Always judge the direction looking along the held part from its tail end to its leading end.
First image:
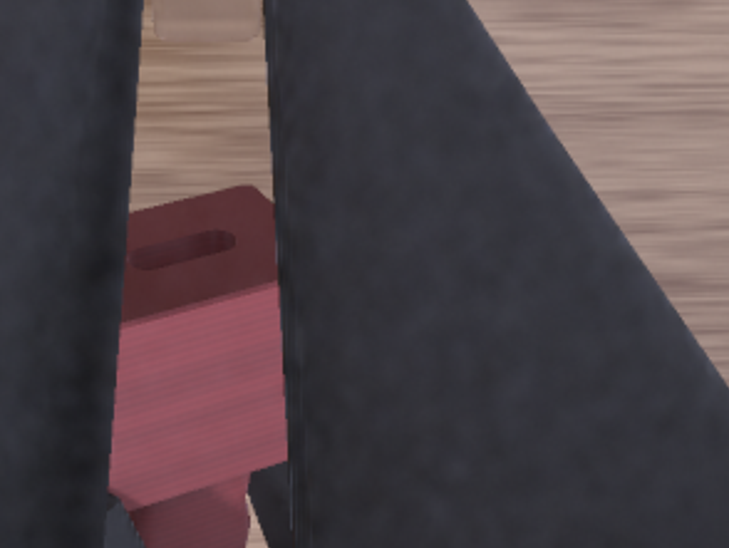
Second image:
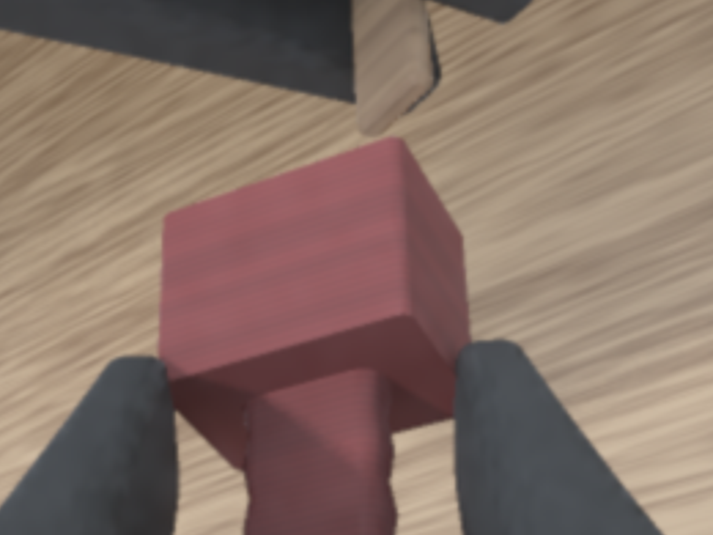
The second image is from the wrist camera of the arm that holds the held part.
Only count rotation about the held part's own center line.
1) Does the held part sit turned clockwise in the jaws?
no
